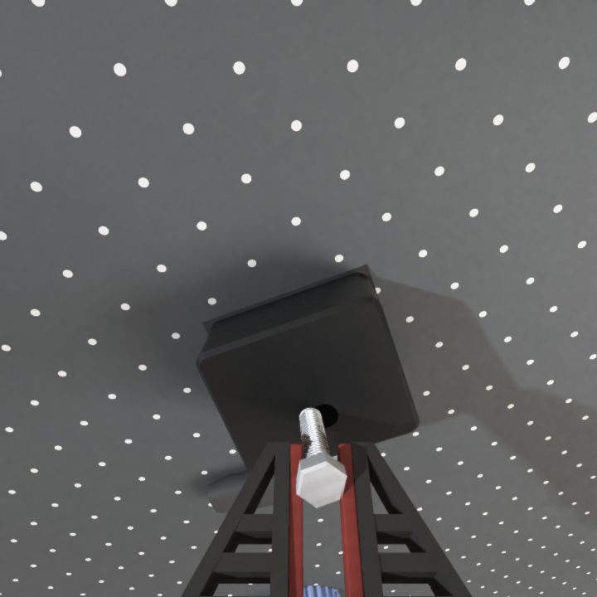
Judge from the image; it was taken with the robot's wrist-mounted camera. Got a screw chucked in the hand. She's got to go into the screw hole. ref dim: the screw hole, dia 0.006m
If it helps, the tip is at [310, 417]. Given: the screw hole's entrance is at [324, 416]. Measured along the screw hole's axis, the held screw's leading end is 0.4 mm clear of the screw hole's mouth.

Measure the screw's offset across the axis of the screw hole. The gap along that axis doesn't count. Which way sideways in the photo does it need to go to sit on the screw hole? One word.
right
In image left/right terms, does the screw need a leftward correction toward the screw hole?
No
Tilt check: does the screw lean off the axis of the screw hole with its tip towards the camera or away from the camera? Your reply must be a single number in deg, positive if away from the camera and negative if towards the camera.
5.5
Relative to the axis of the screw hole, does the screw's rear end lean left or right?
right
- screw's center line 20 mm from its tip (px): [319, 472]
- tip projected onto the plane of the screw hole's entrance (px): [310, 416]
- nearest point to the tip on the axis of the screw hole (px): [324, 417]
